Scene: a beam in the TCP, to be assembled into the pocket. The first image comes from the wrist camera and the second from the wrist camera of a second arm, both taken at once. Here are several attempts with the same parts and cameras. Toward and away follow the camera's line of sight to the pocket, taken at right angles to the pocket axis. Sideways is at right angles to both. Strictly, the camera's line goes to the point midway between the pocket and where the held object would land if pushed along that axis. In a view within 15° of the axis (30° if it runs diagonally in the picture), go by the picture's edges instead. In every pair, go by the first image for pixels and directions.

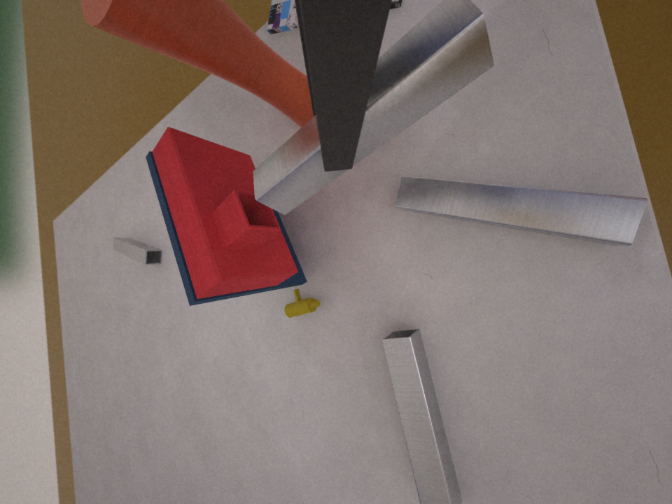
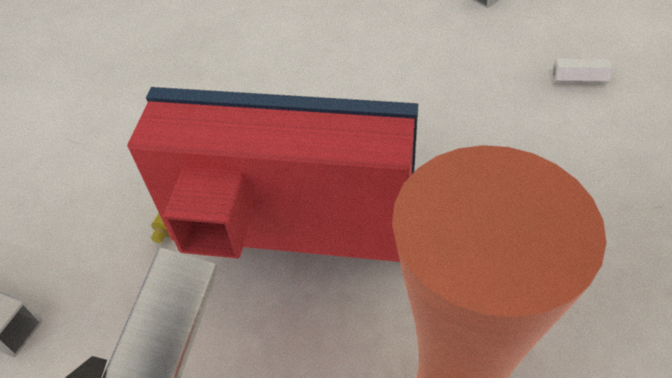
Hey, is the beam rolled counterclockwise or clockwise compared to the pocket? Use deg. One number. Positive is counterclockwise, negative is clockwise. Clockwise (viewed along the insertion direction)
-17.7
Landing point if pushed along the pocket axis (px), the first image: x=252, y=209
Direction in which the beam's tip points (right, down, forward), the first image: [-0.77, 0.42, 0.47]

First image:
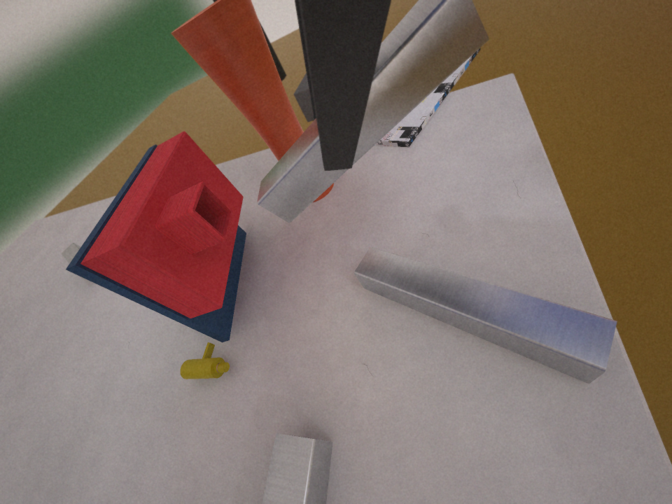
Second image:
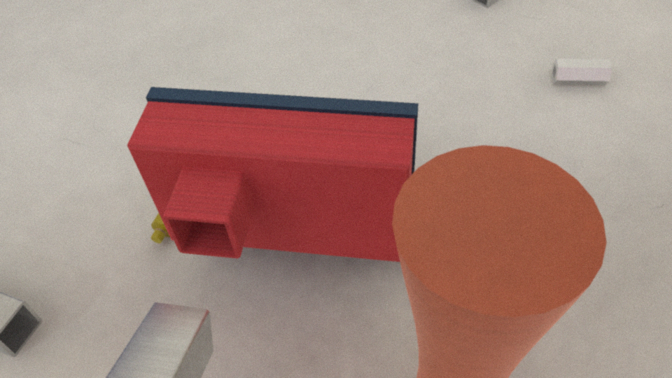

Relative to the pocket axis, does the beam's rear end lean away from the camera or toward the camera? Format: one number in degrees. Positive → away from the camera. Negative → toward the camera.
-12.2

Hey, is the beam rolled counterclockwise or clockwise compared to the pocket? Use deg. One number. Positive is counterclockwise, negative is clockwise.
-1.6
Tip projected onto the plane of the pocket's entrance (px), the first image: x=227, y=222
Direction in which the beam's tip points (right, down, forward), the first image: [-0.70, 0.51, 0.49]
